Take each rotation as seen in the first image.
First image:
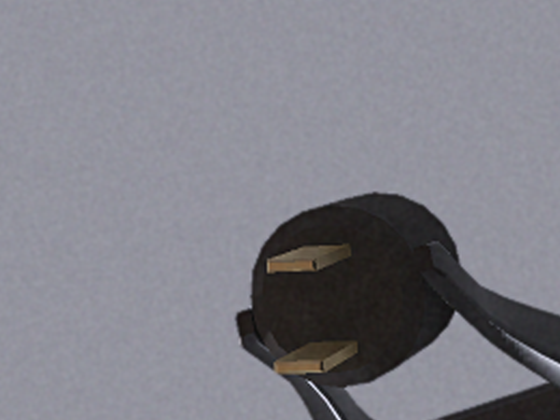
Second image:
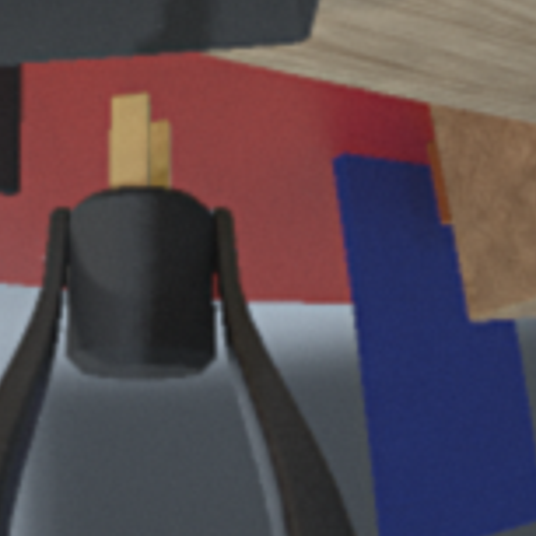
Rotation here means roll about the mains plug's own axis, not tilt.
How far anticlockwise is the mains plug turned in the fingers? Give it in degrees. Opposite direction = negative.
-17
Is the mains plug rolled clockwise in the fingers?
Yes
